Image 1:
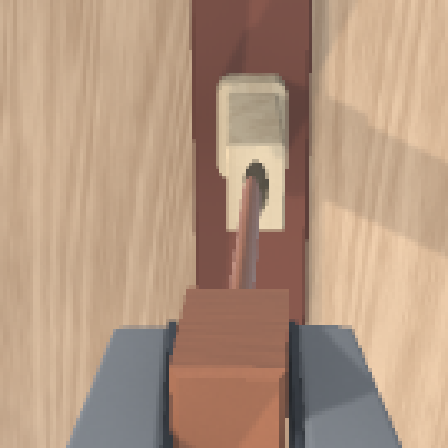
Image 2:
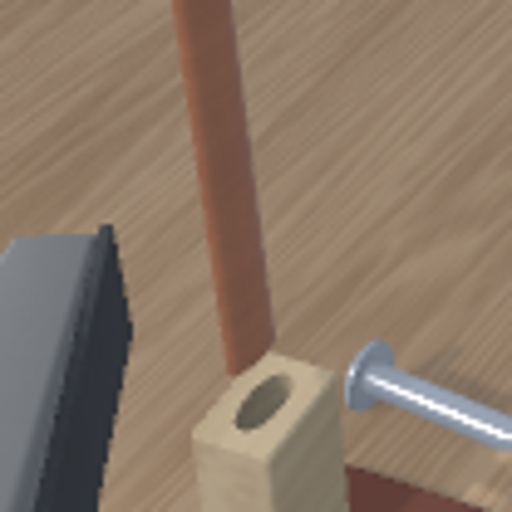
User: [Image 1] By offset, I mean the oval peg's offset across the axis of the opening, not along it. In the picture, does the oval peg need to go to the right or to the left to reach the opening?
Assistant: It needs to go to the right.
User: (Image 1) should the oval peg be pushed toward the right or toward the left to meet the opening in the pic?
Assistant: toward the right
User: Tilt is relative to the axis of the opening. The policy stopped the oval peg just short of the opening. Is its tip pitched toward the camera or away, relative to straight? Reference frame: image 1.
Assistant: Its tip is pitched away from the camera.
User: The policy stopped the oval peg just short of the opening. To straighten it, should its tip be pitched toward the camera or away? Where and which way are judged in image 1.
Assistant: Its tip should be pitched toward the camera.
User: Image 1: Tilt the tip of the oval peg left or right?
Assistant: Left
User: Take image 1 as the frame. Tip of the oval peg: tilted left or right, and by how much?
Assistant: Right by 2°
